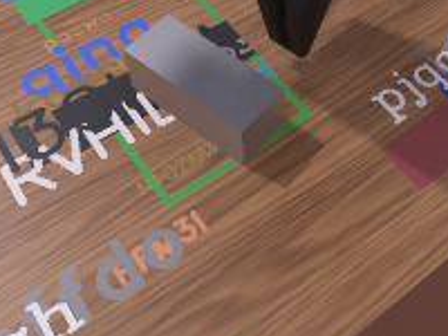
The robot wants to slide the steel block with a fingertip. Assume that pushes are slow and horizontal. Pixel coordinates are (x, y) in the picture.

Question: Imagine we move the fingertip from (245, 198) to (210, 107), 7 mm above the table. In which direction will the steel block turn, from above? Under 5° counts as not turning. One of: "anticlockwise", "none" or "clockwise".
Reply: anticlockwise
